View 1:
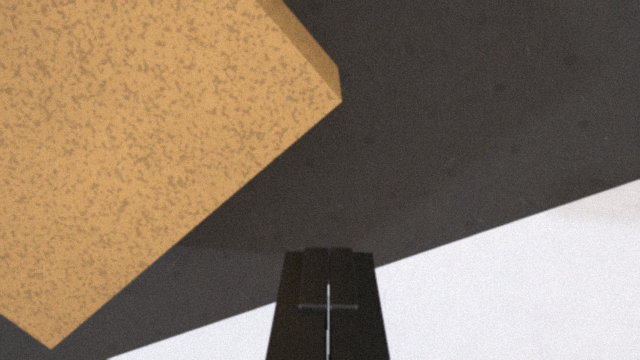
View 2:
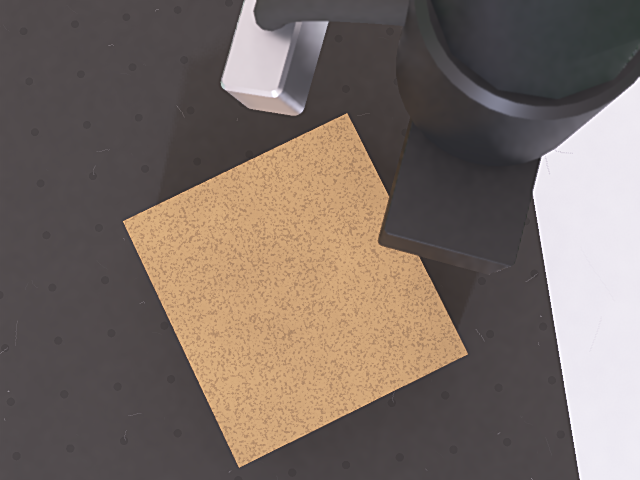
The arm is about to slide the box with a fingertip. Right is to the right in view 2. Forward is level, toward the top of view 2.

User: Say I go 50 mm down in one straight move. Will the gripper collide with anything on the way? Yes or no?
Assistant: No
